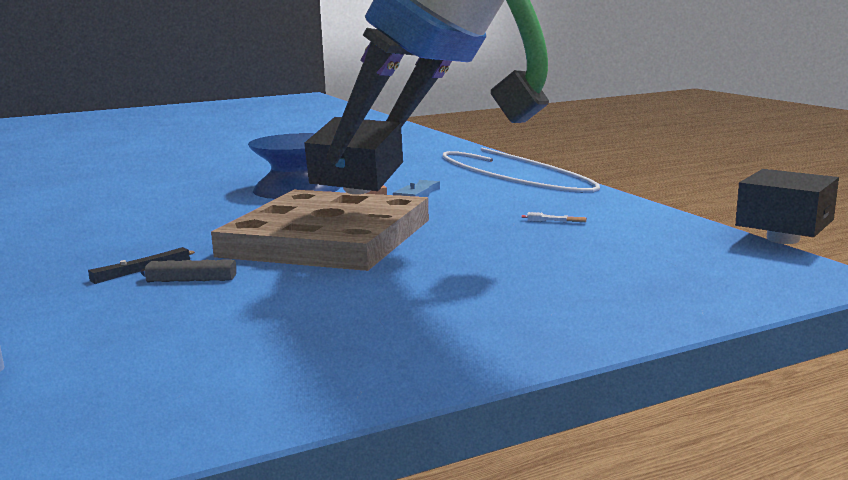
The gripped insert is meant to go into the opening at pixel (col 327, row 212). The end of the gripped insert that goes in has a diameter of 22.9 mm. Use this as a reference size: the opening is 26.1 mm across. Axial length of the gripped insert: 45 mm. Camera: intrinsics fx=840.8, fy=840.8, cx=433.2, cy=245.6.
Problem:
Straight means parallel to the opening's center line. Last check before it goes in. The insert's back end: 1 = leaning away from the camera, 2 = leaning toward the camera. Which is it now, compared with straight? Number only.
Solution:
2
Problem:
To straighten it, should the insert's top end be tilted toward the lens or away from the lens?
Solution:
Away from the lens, 11.7 degrees.
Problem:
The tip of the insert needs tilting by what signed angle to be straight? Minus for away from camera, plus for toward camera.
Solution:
+11.7°
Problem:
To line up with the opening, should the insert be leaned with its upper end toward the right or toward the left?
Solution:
Its upper end should be leaned toward the right.
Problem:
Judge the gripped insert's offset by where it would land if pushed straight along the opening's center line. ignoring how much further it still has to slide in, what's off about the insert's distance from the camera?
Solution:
it's too close
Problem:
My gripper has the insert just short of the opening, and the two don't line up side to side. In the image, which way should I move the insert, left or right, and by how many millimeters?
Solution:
Left, 24.3 mm
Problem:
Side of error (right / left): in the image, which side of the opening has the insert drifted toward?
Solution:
Right
